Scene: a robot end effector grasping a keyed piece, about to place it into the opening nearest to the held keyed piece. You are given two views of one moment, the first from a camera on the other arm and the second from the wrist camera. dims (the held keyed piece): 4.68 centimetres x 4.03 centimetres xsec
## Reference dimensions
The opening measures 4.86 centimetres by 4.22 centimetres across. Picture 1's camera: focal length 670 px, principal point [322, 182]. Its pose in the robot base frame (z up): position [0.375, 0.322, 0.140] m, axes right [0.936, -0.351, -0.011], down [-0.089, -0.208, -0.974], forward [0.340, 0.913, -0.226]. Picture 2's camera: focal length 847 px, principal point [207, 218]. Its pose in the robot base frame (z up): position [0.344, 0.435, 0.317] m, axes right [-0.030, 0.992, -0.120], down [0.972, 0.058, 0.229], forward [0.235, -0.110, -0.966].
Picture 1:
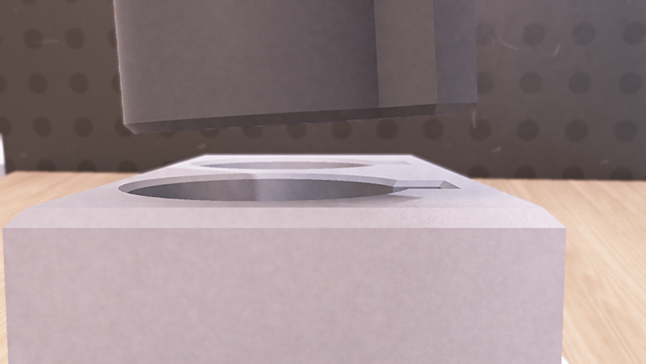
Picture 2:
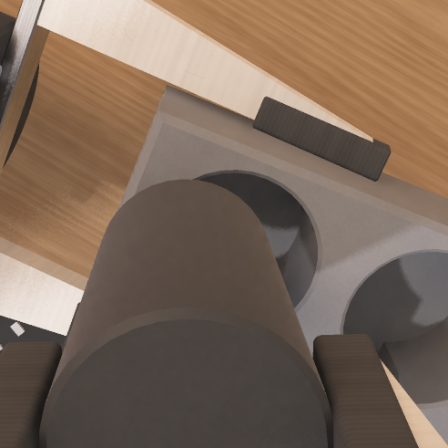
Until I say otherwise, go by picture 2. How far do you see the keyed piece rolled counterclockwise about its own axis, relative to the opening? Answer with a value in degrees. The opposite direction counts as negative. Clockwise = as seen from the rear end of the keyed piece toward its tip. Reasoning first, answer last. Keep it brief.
Across its tip, its midline runs from [106, 309] to [266, 213]
Matched to the opening, that would run from [151, 344] to [220, 176]
So it's rolled about 36° clockwise
Answer: -36

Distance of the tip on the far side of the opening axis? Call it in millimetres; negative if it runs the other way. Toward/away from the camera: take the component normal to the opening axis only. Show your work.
Picture 2: tip at [185, 262], opening at [232, 257]
Picture 1: tip at [278, 125], opening at [267, 184]
Let g be the gap along the axis, d the offset away from picture 2's camera, and s the offset to the right in picture 2
s ≈ -11.5 mm
In picture 2 it looks 0.2 mm out along the axis: 0.34 g + 0.94 d + 0.08 s = 0.2
In picture 1 it looks 8.0 mm out along the axis: 1.0 g + 0.03 d + 0.09 s = 8.0
Solving: g = 9.1 mm, d = -2.1 mm
Answer: -2.1

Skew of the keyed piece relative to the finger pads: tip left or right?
left

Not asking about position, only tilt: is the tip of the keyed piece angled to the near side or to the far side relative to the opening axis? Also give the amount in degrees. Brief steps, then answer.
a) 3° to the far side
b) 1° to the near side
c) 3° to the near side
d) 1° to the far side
Tip at [185, 262]
50 mm back along its center line: [186, 343]
If it were straight, that would be at [178, 357]
The difference has a component of 13.5 px to the near side
At about 5.11 px/mm, that's 13.5 / 5.11 = 2.6 mm
Its rear end leans asin(2.6 / 50) = 3° that way, so its tip points to the far side
Answer: a

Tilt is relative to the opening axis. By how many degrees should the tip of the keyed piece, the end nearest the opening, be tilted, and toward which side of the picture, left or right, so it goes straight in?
2° to the right
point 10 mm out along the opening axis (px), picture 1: [266, 118]
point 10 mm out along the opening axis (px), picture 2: [234, 271]
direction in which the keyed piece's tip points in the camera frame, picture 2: [-0.03, -0.24, 0.97]
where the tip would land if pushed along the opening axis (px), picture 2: [186, 249]
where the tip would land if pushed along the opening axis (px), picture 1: [278, 191]

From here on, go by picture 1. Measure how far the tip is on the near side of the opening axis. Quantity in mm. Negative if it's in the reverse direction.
11.6

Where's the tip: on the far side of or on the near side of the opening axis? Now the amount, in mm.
near side, 11.6 mm
